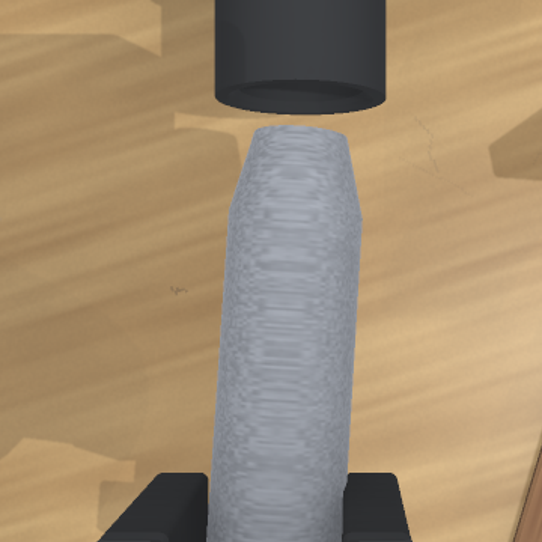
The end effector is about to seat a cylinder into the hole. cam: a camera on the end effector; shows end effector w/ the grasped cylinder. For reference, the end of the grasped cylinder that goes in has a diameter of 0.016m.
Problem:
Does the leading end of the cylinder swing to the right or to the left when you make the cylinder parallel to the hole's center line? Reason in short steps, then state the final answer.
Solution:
Leading end at [301, 135]
30 mm back along its center line: [285, 385]
If it were straight, that would be at [301, 384]
The difference has a component of 15.7 px to the left
At about 8.38 px/mm, that's 15.7 / 8.38 = 1.9 mm
Its back end leans asin(1.9 / 30) = 4° that way, so its leading end points to the right
=> Left

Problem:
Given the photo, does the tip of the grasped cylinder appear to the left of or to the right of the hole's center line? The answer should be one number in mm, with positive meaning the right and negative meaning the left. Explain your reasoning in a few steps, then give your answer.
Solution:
Leading end at [301, 135], hole at [301, 99]
Gap along the axis ≈ 7.0 mm
Pushed straight in, it lands at [301, 77]
Its miss has a component of 0.1 px to the left
Scale that way ≈ 7.8 px/mm
Offset = 0.1 / 7.8 = 0.0 mm
=> 0.0

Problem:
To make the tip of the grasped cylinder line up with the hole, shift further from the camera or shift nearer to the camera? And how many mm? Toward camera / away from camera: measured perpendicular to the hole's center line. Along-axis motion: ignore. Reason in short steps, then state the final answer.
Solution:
Leading end at [301, 135], hole at [301, 99]
Gap along the axis ≈ 7.0 mm
Pushed straight in, it lands at [301, 77]
Its miss has a component of 21.4 px nearer to the camera
Scale that way ≈ 1.71 px/mm
Offset = 21.4 / 1.71 = 12.5 mm
=> 12.5 mm further

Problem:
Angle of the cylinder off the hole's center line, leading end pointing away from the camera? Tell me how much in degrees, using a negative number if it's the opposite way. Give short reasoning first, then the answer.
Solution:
If it were straight, the cylinder would be seen about 81° from end-on
It's seen about 78° from end-on
Its back end leans 81 - 78 = 3° nearer to the camera, so its leading end points further from the camera
=> 3

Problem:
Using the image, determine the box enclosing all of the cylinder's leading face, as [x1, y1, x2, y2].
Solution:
[254, 125, 346, 145]

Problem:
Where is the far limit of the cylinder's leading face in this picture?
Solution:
[300, 144]

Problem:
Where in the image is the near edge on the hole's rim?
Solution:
[301, 85]

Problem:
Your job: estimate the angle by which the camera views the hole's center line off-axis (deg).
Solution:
78

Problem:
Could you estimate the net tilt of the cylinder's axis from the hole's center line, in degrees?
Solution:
4
